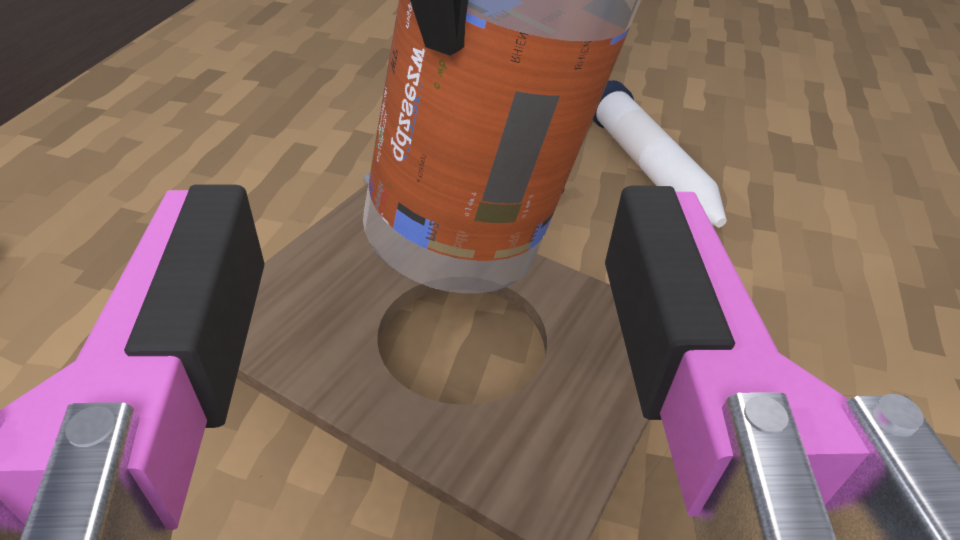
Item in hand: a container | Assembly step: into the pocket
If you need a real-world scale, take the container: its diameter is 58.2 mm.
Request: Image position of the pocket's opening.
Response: (462,334)
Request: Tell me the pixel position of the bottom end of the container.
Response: (450,233)
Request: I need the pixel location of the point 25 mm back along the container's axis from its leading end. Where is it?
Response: (467,173)
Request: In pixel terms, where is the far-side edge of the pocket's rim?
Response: (464,276)
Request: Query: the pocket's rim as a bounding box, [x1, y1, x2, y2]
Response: [377, 276, 546, 404]
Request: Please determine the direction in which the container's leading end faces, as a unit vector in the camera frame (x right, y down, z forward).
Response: [-0.24, 0.71, 0.66]
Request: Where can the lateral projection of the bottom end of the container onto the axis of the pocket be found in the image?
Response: (467,240)
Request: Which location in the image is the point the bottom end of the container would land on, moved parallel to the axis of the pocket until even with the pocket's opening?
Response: (447,327)
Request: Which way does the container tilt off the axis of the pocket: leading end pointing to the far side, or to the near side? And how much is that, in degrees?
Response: 0.7° to the far side
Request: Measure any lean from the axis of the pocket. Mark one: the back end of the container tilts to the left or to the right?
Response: right
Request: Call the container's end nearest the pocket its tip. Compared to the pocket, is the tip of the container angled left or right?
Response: Left.
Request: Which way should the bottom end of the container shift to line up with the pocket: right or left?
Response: right
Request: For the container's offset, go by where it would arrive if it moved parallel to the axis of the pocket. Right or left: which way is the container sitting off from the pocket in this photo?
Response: left
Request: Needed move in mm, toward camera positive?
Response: 3.4 mm
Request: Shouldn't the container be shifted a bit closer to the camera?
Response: Yes
